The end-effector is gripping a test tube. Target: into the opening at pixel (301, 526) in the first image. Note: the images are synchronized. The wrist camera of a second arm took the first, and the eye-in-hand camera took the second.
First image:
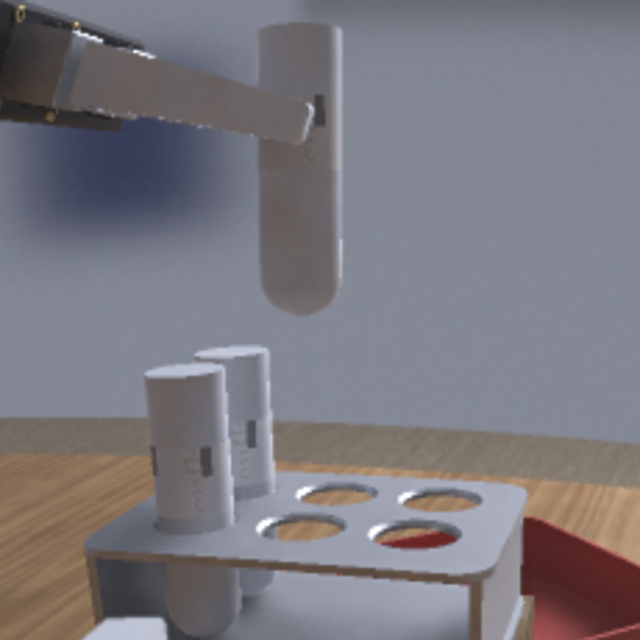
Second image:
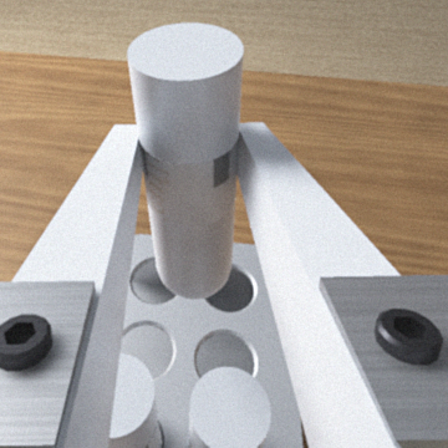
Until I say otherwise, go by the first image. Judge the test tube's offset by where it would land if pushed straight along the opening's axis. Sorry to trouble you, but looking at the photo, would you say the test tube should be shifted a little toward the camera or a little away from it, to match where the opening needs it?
toward

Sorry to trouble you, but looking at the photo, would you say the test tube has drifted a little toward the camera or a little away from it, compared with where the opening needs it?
away

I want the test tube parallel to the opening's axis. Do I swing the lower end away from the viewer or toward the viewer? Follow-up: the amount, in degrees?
away, 2°

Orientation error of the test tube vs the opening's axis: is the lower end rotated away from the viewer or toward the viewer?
toward

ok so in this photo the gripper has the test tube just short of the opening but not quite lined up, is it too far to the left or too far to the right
too far to the right

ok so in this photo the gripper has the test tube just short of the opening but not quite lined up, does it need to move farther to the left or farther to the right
farther to the left
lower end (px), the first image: [301, 315]
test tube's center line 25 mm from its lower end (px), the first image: [299, 218]
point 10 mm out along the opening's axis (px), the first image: [299, 489]
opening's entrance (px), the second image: [225, 359]
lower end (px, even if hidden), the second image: [194, 280]
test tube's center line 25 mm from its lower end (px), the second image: [192, 224]
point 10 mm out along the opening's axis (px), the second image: [227, 347]
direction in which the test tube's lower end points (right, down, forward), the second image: [0.05, 0.75, 0.66]
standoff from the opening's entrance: 53 mm
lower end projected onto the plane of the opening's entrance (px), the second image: [192, 361]
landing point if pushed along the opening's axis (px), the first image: [309, 512]

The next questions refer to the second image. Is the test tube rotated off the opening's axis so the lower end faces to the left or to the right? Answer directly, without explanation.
right
